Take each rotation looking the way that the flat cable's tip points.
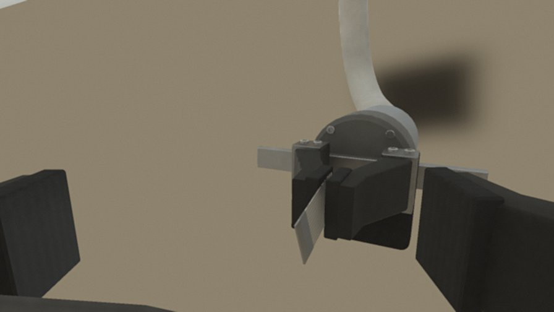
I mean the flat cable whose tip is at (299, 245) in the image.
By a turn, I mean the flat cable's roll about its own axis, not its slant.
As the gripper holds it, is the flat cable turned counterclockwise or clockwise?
clockwise
